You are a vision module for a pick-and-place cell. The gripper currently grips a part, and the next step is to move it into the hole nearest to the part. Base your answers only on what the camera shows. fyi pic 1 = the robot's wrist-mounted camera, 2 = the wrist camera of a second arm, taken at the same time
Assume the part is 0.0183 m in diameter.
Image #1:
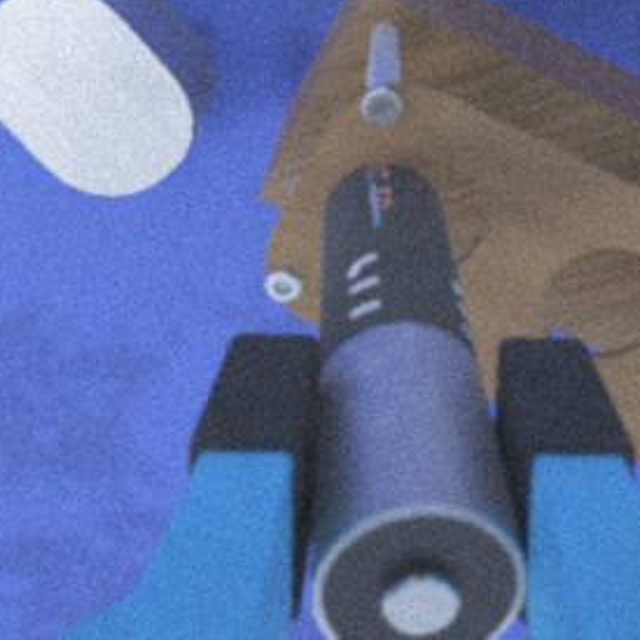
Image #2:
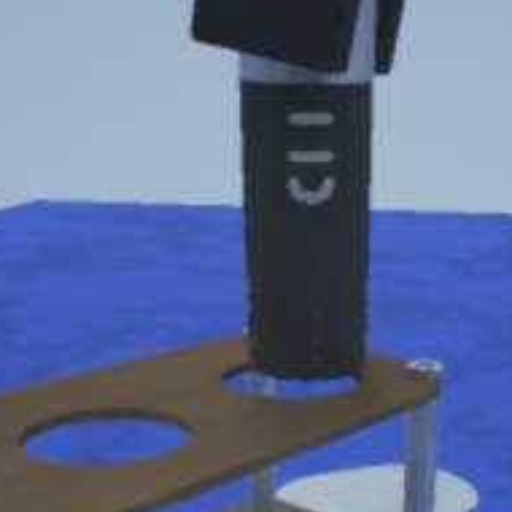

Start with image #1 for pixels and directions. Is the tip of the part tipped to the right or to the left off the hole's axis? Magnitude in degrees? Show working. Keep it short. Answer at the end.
Tip at (382, 215)
50 mm back along its center line: (406, 458)
If it were straight, that would be at (374, 466)
The difference has a component of 32.9 px to the right
At about 10.04 px/mm, that's 32.9 / 10.04 = 3.3 mm
Its back end leans asin(3.3 / 50) = 4° that way, so its tip points to the left
Answer: Left, 4°
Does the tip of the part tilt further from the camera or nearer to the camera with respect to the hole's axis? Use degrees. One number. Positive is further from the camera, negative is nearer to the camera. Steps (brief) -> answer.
If it were straight, the part would be seen about 30° from end-on
It's seen about 29° from end-on
Its back end leans 30 - 29 = 1° nearer to the camera, so its tip points further from the camera
Answer: +1
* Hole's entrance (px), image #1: (417, 219)
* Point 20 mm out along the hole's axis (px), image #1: (420, 295)
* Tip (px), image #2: (307, 363)
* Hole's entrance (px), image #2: (291, 376)
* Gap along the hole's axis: 0.7 mm
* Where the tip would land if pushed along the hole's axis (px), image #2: (307, 367)
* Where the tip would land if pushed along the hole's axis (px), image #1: (382, 213)
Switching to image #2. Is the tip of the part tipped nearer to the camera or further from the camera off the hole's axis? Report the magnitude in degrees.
Further, 4°
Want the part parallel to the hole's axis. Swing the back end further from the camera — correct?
Yes
